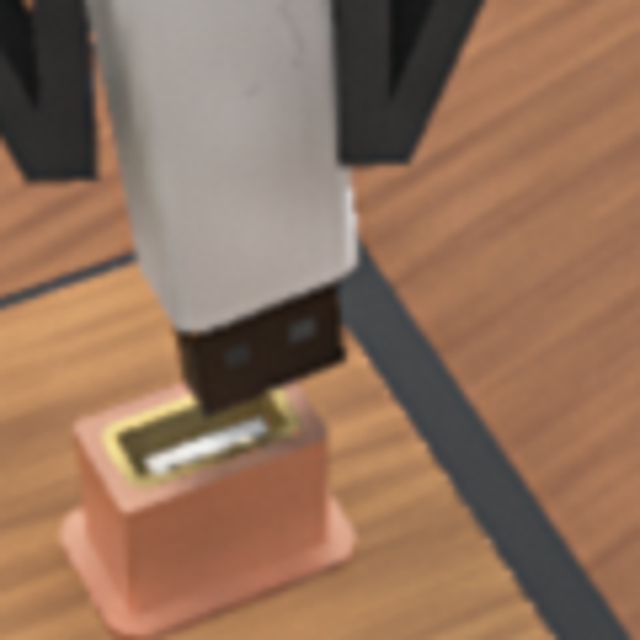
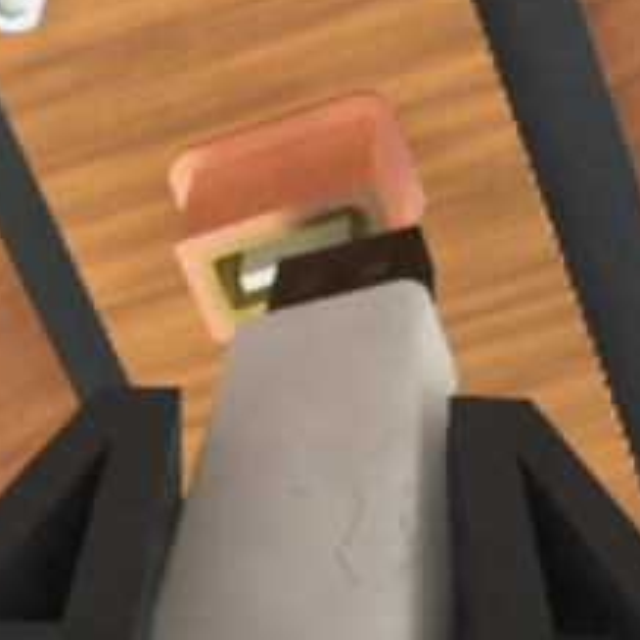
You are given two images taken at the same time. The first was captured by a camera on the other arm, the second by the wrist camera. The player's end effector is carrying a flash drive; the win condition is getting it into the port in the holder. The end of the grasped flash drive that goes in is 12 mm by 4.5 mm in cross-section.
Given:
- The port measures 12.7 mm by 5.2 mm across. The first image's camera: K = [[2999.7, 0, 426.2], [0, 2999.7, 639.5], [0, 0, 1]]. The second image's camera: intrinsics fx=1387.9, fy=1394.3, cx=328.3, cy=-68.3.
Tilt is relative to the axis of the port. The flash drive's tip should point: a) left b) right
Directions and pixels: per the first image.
a

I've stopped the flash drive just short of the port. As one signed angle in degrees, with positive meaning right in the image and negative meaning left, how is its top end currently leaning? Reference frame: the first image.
-5°

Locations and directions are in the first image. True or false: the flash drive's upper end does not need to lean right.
false

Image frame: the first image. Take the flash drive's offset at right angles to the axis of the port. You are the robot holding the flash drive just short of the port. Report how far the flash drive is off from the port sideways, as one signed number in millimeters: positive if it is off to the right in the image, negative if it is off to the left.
+5.1 mm

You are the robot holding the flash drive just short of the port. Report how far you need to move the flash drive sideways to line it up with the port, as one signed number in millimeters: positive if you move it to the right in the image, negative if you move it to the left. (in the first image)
-5.1 mm

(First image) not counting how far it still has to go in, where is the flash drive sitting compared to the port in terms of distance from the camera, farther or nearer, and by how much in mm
farther, 2.4 mm

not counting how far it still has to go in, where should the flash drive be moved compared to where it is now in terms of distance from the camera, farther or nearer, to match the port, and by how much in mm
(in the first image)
nearer, 2.4 mm

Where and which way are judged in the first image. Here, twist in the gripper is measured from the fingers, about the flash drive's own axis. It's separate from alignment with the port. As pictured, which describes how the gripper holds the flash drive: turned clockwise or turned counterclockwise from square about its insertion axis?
It's held turned counterclockwise from square.

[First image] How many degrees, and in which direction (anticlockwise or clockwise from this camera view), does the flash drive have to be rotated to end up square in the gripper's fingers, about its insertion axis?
20°, clockwise
